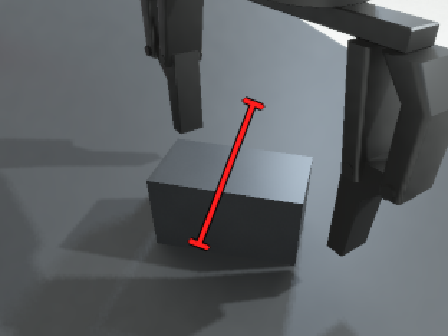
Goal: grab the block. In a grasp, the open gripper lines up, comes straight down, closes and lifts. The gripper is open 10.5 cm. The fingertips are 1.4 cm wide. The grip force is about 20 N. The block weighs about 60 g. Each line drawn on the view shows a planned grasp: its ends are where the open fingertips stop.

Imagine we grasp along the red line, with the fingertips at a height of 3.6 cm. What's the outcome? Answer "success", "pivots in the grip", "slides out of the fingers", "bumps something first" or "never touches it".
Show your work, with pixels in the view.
Open fingertips: (198, 244) and (253, 103)
Way in: clear.
Between the pads: nothing. They close 0.4 cm short of it.
Answer: never touches it
